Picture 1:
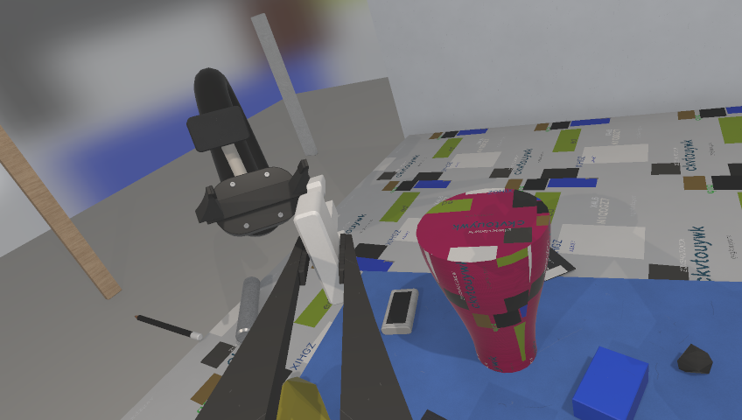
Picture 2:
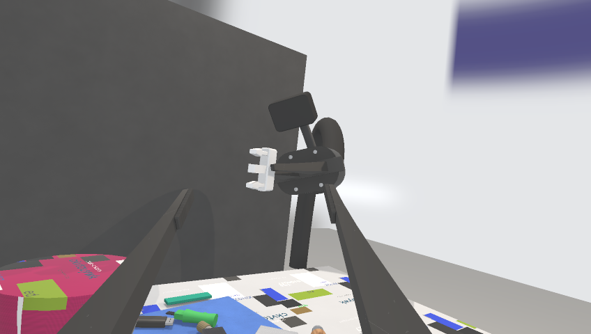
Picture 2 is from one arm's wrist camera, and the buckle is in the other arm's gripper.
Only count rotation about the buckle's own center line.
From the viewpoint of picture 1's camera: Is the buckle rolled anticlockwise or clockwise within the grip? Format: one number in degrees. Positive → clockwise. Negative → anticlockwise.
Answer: -16
